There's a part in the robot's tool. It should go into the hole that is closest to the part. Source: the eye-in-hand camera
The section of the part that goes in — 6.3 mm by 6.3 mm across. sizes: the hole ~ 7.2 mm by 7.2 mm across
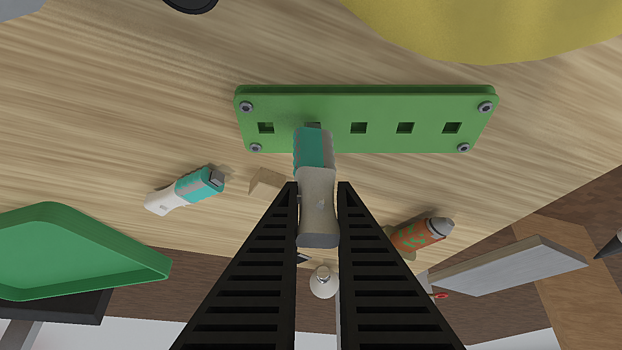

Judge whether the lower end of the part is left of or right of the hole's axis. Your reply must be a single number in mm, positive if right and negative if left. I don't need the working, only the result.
-0.1
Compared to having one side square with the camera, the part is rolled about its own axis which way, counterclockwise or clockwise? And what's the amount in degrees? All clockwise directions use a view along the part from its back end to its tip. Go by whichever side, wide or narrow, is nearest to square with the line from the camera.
clockwise, 15 degrees
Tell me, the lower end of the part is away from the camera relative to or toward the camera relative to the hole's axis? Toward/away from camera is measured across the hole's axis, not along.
toward
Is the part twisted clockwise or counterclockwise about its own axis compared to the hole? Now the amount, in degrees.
clockwise, 13 degrees
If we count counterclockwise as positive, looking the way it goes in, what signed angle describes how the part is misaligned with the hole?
-13°
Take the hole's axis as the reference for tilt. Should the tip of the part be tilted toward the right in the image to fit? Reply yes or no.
yes
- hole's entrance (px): (312, 128)
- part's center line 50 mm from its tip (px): (318, 230)
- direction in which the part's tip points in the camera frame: [-0.05, -0.80, 0.60]
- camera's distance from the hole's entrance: 14.7 cm
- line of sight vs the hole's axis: 45 degrees
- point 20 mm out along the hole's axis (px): (311, 162)
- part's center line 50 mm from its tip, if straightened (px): (310, 230)
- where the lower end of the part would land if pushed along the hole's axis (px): (312, 123)
